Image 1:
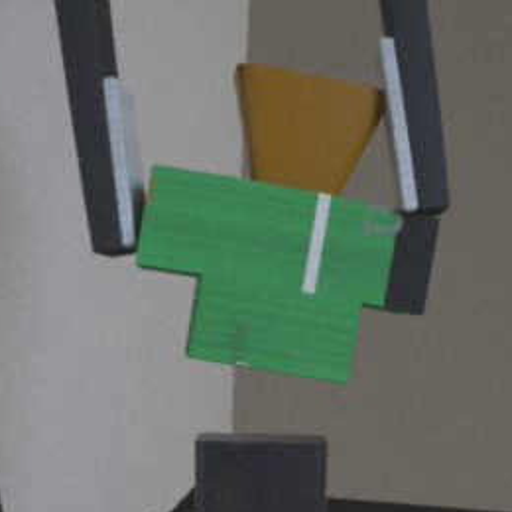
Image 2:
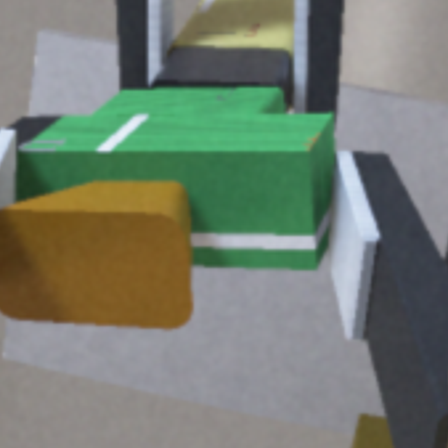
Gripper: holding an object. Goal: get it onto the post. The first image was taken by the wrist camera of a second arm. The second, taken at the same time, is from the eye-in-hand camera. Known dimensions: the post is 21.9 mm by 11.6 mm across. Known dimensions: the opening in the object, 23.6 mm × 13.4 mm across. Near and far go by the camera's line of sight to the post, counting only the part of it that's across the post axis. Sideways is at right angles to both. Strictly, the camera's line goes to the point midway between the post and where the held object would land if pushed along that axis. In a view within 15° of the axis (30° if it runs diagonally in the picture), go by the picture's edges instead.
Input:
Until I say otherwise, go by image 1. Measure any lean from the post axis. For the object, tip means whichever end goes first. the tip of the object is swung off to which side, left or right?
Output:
left
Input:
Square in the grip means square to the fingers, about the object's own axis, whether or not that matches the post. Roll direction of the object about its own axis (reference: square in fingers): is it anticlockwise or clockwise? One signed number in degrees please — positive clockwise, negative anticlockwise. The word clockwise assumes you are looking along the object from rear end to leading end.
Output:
-10
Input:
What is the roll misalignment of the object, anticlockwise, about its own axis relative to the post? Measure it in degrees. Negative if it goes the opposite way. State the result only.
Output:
5
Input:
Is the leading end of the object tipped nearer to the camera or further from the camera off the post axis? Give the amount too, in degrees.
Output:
0 degrees
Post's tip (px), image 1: [261, 437]
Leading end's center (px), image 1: [263, 367]
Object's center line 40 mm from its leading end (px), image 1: [303, 135]
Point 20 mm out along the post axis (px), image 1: [264, 318]
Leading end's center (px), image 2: [203, 139]
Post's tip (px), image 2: [214, 115]
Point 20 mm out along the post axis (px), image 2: [195, 156]
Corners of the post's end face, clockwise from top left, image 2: [147, 79], [281, 83], [280, 151], [149, 146]
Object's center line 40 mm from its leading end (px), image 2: [110, 240]
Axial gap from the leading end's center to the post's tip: 12 mm
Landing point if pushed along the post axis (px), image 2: [214, 115]
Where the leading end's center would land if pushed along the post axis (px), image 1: [261, 437]
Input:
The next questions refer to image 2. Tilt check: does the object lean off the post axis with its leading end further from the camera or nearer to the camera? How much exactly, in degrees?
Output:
Nearer, 3 degrees
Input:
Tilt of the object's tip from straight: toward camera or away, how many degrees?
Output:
Toward, 3°
